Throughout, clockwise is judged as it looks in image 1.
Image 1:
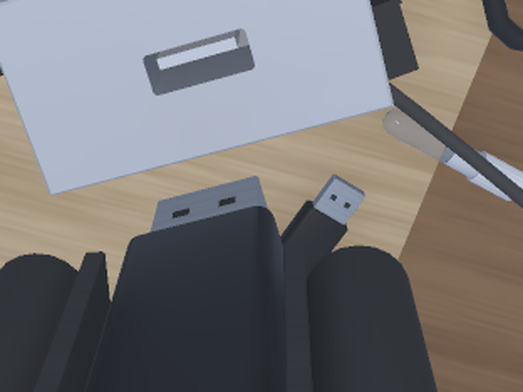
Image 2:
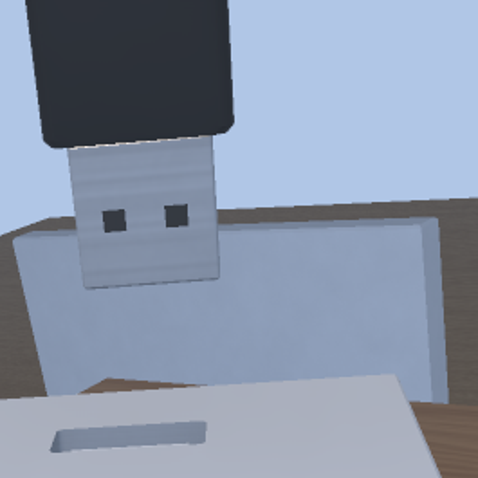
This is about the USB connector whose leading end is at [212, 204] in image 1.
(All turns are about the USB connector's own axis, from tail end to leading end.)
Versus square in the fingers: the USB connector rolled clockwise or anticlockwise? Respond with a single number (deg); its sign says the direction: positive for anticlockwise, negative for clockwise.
14

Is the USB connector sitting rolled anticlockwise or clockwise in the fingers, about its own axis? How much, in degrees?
Anticlockwise, 14°
